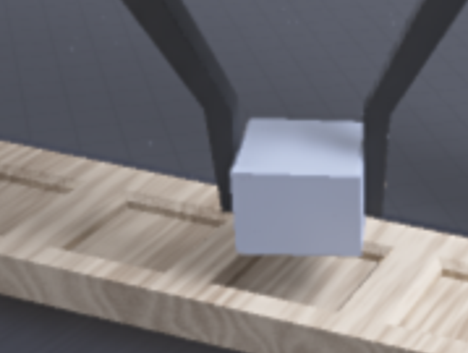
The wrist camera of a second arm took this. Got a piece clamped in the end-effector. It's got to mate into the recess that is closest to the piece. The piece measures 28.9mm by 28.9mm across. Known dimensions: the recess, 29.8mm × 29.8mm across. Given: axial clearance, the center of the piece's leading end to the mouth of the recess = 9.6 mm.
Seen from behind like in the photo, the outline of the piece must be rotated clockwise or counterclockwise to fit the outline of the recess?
clockwise

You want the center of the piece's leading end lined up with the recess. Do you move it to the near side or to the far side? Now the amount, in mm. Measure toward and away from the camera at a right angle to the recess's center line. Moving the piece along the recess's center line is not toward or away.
near side, 1 mm

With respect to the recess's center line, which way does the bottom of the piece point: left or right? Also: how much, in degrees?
0 deg

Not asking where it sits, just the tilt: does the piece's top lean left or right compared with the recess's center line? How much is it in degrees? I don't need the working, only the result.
0 deg

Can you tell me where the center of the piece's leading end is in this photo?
(305, 228)

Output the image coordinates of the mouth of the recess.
(304, 264)

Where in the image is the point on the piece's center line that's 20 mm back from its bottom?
(302, 153)

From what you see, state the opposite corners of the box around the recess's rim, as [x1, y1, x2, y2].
[220, 226, 384, 306]

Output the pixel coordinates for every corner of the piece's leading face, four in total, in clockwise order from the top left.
(256, 200), (364, 204), (357, 257), (241, 254)

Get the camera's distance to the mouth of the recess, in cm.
30.6 cm

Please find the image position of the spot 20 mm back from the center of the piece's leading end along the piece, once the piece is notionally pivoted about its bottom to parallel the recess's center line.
(302, 153)

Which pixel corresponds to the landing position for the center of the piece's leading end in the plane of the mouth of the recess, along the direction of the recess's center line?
(307, 262)
